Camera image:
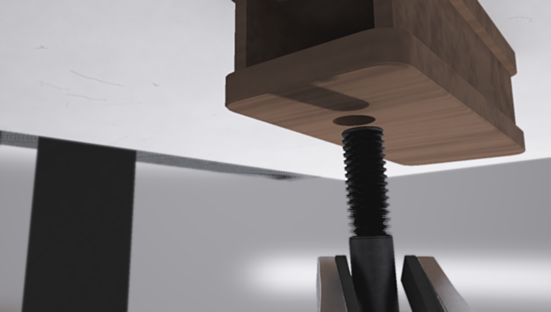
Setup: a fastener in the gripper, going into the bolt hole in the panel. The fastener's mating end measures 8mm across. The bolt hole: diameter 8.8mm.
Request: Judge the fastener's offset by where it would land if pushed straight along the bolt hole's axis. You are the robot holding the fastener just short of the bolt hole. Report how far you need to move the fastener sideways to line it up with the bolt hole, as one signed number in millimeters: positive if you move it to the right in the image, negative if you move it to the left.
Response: -1.6 mm
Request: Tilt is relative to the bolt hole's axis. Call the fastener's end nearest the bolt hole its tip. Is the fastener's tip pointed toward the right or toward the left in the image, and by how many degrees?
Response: Toward the left, 2°
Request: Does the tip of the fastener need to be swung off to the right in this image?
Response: Yes.
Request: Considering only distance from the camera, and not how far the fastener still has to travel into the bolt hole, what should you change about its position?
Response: Move it farther from the camera
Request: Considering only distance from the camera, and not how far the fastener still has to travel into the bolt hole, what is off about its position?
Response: It is too close to the camera
